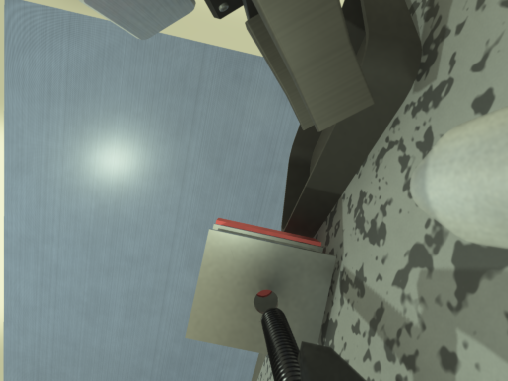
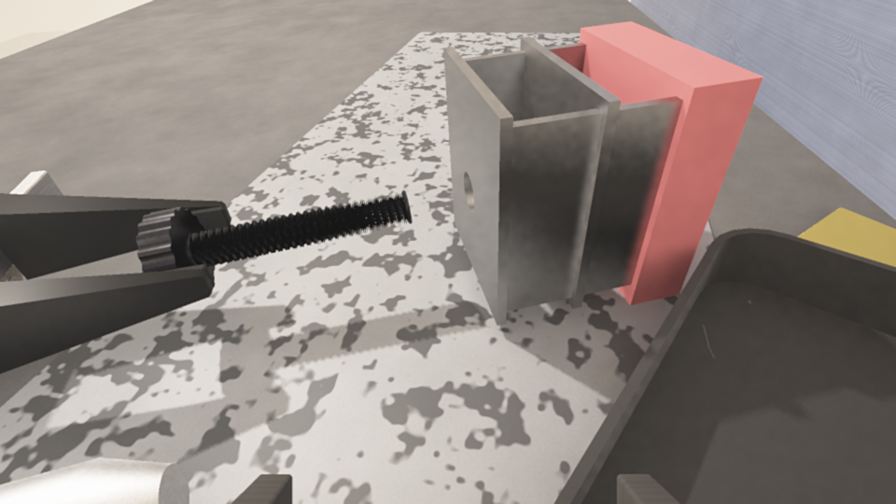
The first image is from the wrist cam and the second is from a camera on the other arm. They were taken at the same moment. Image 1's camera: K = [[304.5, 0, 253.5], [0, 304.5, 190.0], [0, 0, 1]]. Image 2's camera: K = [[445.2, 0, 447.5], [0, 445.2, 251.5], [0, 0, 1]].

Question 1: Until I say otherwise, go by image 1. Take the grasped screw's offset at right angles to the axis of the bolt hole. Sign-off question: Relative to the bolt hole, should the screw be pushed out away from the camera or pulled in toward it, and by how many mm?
In toward the camera, 1 mm
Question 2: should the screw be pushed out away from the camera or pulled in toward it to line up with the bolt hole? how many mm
pulled in toward the camera, 1 mm
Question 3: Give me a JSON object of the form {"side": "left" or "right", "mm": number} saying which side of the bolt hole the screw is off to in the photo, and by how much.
{"side": "right", "mm": 2}
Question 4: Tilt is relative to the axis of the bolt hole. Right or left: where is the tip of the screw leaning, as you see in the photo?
left
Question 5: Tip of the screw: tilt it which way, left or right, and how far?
2° to the right
